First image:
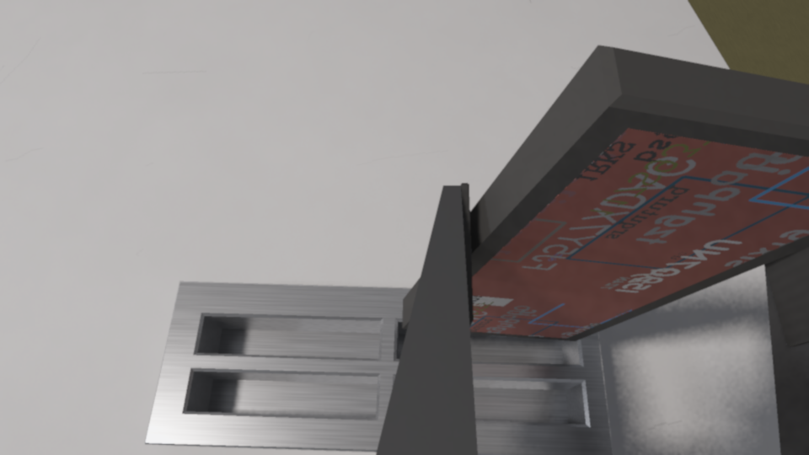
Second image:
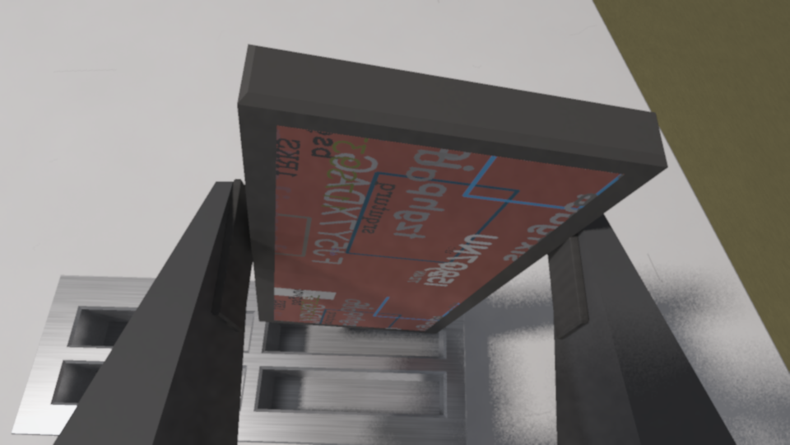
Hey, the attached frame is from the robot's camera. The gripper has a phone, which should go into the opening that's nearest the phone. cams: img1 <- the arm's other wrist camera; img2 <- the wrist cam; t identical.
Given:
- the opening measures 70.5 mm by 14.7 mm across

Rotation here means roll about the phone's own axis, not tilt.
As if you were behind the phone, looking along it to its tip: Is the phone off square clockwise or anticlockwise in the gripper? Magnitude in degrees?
0 degrees
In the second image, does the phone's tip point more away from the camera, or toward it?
away
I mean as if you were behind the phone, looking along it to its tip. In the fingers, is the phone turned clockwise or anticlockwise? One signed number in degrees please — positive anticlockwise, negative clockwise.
0
